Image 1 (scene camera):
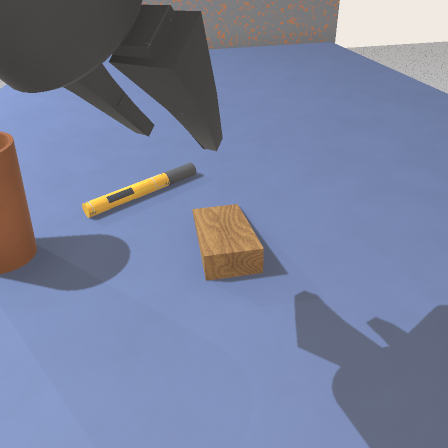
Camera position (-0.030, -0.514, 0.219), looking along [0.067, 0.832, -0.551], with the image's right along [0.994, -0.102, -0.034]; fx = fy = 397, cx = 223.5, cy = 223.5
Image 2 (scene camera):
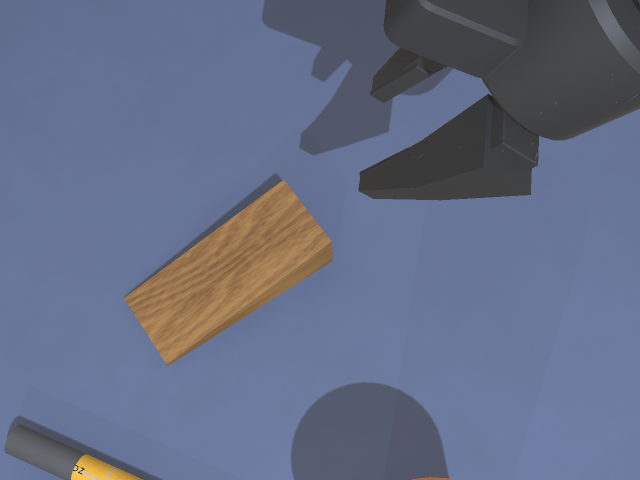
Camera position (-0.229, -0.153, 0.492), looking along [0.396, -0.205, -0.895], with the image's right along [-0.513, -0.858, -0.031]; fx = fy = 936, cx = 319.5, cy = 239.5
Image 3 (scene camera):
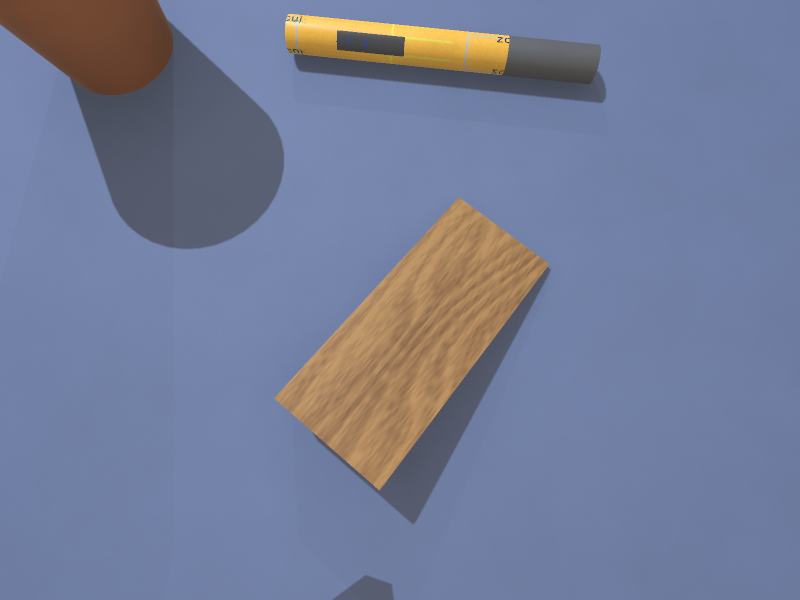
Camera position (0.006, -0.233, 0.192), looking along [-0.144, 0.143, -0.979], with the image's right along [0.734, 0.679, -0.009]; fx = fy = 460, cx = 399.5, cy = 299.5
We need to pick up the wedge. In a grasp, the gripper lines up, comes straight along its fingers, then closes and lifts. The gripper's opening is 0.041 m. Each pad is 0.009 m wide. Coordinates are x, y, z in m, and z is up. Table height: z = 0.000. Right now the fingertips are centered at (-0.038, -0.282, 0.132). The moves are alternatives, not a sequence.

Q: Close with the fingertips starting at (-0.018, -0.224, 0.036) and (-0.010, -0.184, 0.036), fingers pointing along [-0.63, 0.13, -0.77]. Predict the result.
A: The fingers miss it, and close on air.

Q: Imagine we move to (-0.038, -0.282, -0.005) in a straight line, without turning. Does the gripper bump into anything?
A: Yes

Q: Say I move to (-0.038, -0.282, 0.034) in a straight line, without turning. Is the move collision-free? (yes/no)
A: yes
